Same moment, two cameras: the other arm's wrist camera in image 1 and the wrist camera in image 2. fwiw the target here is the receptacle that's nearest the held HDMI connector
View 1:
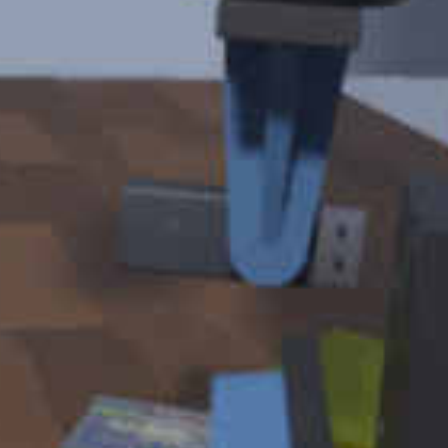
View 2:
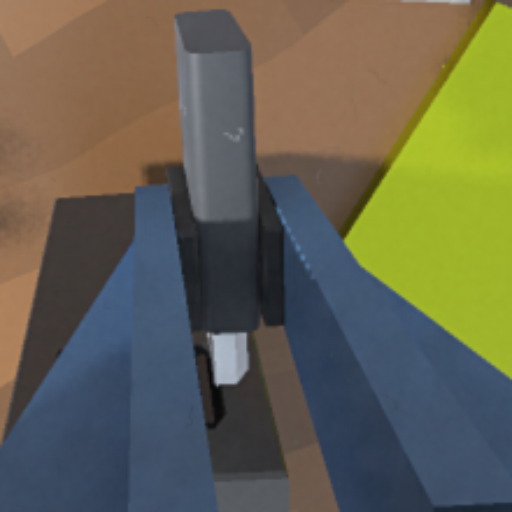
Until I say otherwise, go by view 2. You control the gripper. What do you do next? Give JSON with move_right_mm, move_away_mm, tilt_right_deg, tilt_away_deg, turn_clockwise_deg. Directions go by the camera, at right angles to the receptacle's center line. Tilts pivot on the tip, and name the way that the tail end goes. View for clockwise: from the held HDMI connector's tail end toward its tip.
{"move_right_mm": -3.2, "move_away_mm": -0.3, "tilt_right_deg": -1, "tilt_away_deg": 0, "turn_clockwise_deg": 1}
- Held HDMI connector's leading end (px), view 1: [362, 246]
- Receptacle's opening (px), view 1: [399, 255]
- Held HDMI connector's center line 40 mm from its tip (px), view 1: [153, 225]
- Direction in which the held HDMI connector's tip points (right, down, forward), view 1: [0.99, 0.09, -0.06]
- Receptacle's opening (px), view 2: [204, 382]
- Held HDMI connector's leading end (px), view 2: [224, 342]
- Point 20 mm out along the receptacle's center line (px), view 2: [195, 264]
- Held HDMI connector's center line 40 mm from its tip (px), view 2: [211, 74]
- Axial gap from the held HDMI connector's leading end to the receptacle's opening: 7 mm
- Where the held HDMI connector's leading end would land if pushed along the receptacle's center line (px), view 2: [227, 380]
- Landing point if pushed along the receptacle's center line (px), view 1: [398, 250]
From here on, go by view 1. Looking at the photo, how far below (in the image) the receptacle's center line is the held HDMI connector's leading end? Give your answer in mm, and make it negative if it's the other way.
-1
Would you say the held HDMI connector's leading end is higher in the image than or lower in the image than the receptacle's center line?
Higher
